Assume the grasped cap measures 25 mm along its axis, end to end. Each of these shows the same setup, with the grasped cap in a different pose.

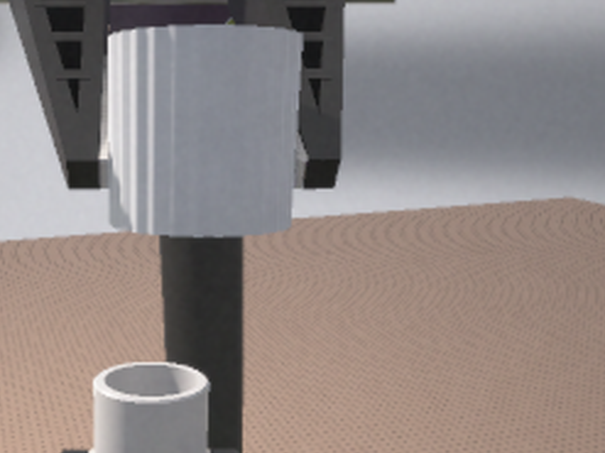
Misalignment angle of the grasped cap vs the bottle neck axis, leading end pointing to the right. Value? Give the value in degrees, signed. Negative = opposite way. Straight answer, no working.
0
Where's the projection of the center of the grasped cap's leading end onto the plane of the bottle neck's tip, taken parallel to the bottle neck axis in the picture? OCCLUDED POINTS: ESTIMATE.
(195, 383)

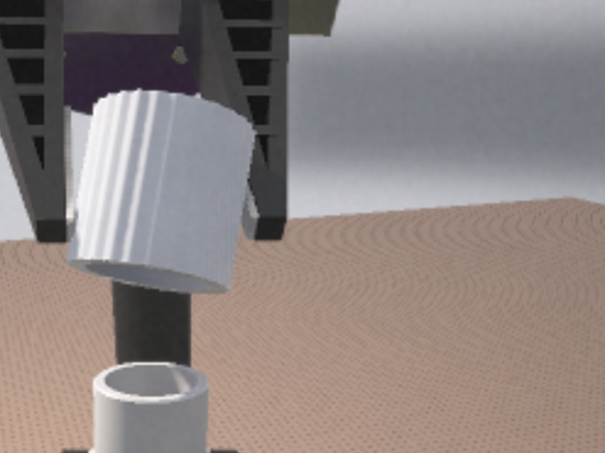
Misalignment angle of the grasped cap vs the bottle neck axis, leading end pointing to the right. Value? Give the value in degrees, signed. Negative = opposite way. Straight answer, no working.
-9
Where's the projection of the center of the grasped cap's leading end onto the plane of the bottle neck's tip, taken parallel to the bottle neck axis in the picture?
(147, 368)

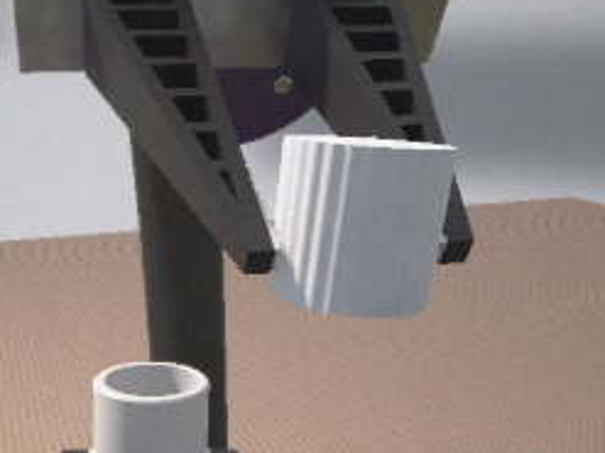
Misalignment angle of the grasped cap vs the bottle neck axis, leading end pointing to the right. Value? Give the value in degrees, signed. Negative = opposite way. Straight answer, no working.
-3
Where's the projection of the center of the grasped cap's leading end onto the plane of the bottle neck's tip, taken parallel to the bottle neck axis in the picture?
(339, 357)
